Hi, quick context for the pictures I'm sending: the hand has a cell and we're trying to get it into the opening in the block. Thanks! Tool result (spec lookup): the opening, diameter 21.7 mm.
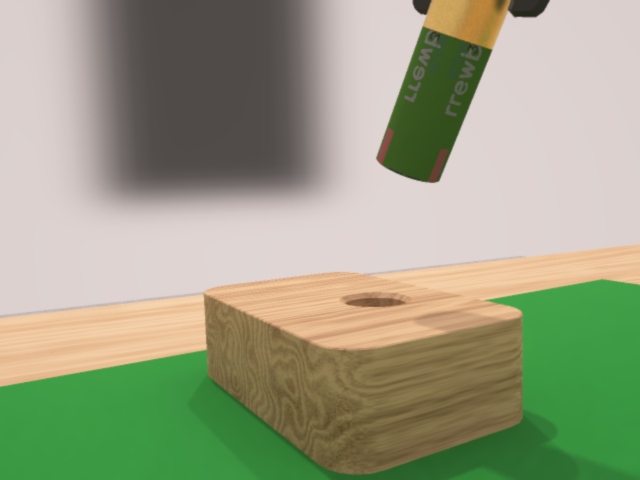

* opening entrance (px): x=375, y=299
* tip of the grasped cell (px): x=407, y=169
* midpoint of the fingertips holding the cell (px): x=471, y=13
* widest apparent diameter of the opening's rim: 62 px
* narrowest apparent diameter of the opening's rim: 13 px
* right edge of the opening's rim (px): x=406, y=299
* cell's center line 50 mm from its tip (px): x=470, y=4
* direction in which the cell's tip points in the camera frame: [-0.29, 0.87, 0.39]
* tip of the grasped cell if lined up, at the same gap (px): x=372, y=171
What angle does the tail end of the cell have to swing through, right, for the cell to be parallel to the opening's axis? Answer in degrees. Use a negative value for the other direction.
-21
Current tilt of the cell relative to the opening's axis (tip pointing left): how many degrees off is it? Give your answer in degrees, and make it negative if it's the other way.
+21
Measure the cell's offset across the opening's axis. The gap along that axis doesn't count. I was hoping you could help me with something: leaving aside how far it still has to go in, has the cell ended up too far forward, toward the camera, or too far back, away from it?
forward
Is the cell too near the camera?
Yes
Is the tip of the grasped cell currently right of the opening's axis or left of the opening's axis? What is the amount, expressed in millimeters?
right, 11.5 mm
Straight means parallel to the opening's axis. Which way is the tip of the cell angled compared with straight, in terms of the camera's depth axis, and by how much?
Away from the camera, 16°
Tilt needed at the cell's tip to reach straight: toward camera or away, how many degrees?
Toward, 16°
